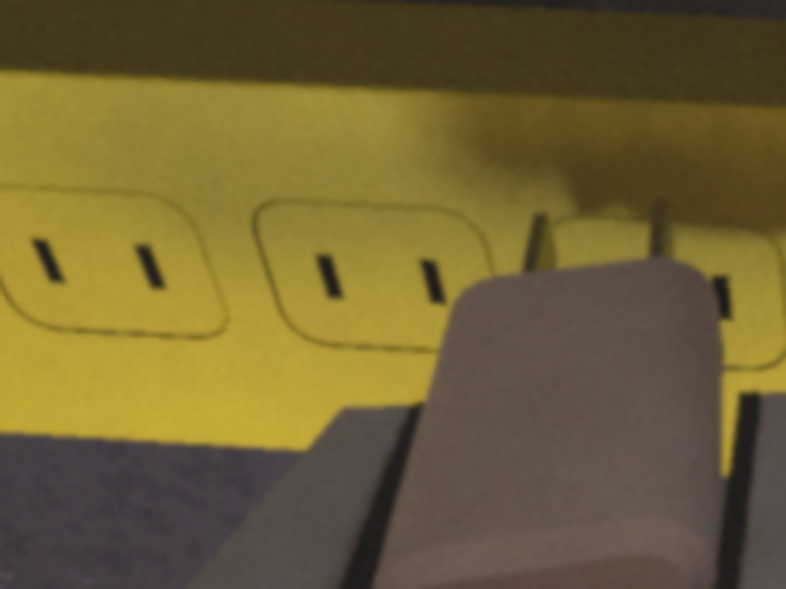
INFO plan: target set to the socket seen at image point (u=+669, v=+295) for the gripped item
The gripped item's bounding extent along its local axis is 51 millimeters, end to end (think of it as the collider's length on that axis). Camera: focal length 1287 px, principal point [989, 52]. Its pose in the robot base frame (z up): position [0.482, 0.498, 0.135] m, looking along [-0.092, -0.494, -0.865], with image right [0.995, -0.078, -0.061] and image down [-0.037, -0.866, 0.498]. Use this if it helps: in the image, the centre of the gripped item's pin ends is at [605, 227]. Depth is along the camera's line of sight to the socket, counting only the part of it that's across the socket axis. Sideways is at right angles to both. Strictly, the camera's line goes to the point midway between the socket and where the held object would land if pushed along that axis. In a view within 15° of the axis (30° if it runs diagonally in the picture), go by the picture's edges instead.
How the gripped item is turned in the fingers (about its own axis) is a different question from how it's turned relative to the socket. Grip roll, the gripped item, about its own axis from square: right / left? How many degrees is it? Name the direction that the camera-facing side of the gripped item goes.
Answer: 2° left
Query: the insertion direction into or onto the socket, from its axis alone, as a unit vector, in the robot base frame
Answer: [0.00, 0.00, -1.00]
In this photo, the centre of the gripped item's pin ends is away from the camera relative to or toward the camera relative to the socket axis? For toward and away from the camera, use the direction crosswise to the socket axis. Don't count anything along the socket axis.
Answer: toward
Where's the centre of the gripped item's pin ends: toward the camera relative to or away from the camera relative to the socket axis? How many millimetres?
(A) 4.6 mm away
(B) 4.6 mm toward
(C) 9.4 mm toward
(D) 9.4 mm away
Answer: C
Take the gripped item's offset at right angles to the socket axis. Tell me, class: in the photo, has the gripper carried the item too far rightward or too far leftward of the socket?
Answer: It has carried it too far leftward.
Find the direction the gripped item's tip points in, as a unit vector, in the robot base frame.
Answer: [-0.23, 0.03, -0.97]
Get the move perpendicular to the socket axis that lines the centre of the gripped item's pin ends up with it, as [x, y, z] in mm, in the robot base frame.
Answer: [3.5, -13.1, 0.0]
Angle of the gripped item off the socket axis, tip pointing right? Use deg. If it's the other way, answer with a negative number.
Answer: -12
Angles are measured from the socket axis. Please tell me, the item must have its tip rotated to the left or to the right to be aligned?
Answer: To the right.
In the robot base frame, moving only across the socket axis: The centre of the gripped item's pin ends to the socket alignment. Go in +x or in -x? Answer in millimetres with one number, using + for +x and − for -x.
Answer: 3.5
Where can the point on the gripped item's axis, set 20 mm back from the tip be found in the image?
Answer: [588, 352]
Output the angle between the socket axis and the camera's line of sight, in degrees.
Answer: 44
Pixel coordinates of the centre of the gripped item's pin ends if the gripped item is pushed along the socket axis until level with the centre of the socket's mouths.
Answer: [615, 206]
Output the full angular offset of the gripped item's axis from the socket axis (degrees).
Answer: 13
